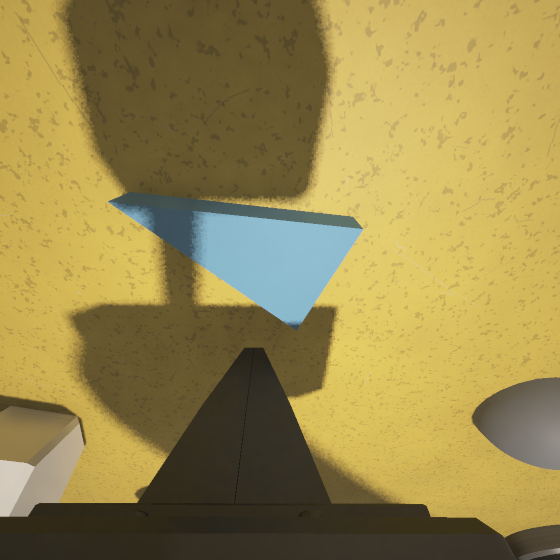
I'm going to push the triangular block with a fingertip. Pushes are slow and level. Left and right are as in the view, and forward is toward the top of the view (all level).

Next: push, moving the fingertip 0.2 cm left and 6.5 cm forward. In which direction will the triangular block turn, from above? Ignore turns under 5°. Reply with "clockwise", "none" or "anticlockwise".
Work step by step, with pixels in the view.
The push goes from (254, 353) to (235, 208).
In the view, it goes mostly up.
The center of mass is at (263, 253).
The push's line passes left of the center of mass.
Pushing up, left of the center of mass, turns it clockwise.
Answer: clockwise

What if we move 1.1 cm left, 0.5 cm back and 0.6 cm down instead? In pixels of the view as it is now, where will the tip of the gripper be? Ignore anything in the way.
(232, 351)
